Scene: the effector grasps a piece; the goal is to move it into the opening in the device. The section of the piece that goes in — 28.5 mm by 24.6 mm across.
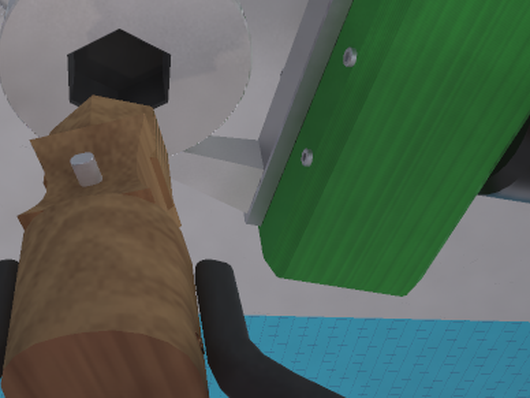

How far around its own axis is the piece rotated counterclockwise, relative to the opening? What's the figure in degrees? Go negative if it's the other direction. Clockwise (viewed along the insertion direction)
16
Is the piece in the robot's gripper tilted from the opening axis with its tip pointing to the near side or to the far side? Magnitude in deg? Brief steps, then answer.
If it were straight, the piece would be seen about 40° from end-on
It's seen about 40° from end-on
Its back end leans 40 - 40 = 0°
So: 0°
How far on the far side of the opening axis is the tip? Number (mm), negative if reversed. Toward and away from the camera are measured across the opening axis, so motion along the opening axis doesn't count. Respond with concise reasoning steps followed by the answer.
Tip at (109, 139), opening at (118, 79)
Gap along the axis ≈ 26.5 mm
Pushed straight in, it lands at (109, 75)
Its miss has a component of 3.4 px to the near side
Scale that way ≈ 3.05 px/mm
Offset = 3.4 / 3.05 = 1.1 mm
So: -1.1
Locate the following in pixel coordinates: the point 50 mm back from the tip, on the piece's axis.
(108, 329)
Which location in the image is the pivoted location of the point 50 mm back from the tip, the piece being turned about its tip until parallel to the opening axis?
(108, 329)
